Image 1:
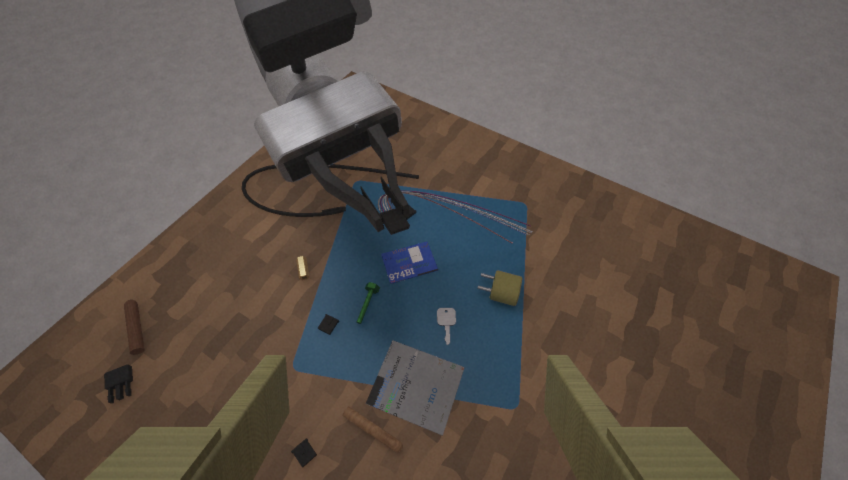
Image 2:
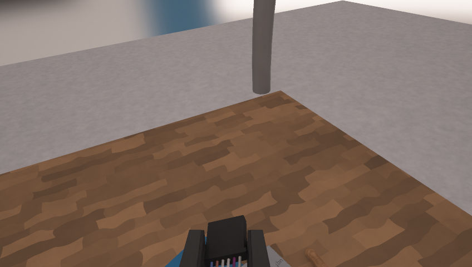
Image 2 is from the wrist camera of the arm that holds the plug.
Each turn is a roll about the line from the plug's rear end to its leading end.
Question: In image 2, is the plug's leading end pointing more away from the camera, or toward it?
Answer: away
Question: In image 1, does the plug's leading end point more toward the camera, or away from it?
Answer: toward
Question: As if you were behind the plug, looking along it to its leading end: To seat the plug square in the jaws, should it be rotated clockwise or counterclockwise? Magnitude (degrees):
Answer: 18° clockwise
